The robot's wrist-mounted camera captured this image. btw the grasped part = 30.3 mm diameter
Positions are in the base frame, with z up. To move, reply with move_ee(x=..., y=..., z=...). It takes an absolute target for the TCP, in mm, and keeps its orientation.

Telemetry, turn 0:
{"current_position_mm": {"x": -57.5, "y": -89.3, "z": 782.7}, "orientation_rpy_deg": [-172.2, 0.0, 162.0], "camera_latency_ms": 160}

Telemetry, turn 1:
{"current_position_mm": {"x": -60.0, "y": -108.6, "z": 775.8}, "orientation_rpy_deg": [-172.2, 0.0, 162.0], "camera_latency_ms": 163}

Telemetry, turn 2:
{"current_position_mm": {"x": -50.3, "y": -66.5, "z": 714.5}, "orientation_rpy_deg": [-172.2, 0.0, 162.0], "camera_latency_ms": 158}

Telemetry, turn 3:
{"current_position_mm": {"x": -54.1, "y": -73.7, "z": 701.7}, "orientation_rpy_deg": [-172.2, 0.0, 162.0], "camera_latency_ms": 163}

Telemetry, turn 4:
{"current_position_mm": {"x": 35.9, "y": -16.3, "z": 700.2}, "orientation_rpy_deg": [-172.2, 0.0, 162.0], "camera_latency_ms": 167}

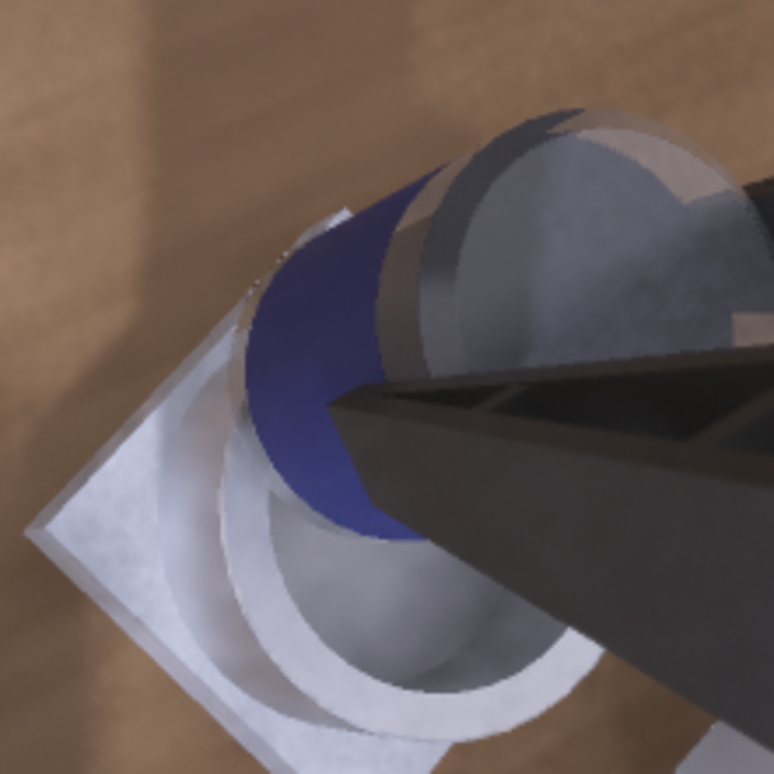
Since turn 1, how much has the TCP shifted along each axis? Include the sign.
{"x": 95.9, "y": 92.3, "z": -75.6}
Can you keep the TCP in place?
move_ee(x=35.9, y=-16.3, z=700.2)
